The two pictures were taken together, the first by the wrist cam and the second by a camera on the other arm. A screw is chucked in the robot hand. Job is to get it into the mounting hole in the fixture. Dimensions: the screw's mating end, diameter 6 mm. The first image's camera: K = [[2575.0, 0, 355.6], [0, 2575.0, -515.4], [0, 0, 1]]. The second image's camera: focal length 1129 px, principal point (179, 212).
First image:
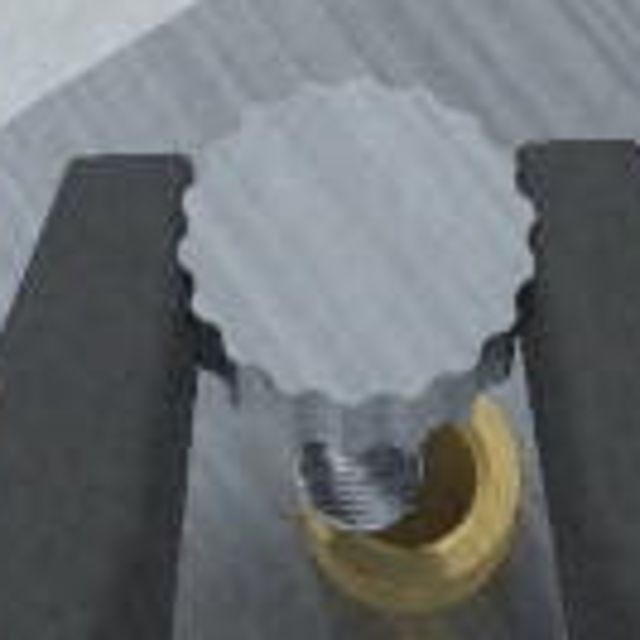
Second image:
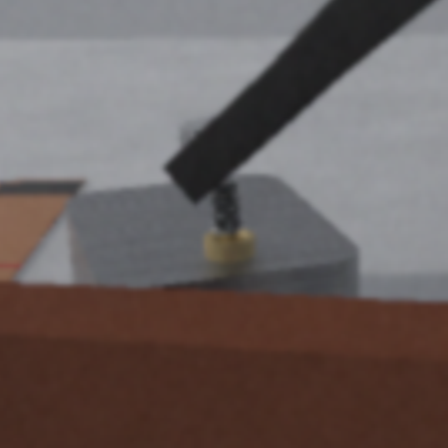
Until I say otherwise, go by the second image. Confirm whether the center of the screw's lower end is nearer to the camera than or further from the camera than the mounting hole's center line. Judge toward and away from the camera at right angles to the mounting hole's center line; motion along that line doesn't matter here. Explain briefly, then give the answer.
The second image: lower end at (228, 231), mounting hole at (229, 236)
The first image: lower end at (359, 471), mounting hole at (408, 472)
Let g be the gap along the axis, d the offset away from the second image's camera, and s the offset to the right in the second image
s ≈ -0.3 mm
In the second image it looks 1.1 mm out along the axis: 0.95 g + 0.32 d = 1.1
In the first image it looks -2.3 mm across the axis (right is positive): 0.92 d + 0.39 s = -2.3
Solving: g = 2.0 mm, d = -2.4 mm
So: nearer
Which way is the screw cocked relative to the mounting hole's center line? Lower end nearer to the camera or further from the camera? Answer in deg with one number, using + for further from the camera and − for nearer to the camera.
-2
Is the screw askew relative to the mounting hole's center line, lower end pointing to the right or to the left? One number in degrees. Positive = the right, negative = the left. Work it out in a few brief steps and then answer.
Lower end at (228, 231)
10 mm back along its center line: (222, 182)
If it were straight, that would be at (225, 182)
The difference has a component of 3.6 px to the left
At about 5.11 px/mm, that's 3.6 / 5.11 = 0.7 mm
Its upper end leans asin(0.7 / 10) = 4° that way, so its lower end points to the right
So: 4
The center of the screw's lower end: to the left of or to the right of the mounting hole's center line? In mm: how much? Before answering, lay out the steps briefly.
Lower end at (228, 231), mounting hole at (229, 236)
Gap along the axis ≈ 2.0 mm
Pushed straight in, it lands at (228, 240)
Its miss has a component of 1.4 px to the left
Scale that way ≈ 5.01 px/mm
Offset = 1.4 / 5.01 = 0.3 mm
So: 0.3 mm left
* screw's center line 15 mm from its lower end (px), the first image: (357, 316)
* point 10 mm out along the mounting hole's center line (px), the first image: (409, 391)
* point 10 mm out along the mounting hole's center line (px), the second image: (227, 188)
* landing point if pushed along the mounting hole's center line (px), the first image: (359, 486)
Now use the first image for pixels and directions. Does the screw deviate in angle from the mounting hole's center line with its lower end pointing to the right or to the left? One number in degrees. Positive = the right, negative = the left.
-1
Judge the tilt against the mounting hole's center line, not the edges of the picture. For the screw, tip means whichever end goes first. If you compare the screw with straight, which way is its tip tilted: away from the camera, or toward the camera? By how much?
Toward the camera, 5 degrees
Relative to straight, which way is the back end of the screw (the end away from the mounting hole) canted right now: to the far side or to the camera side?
Far side
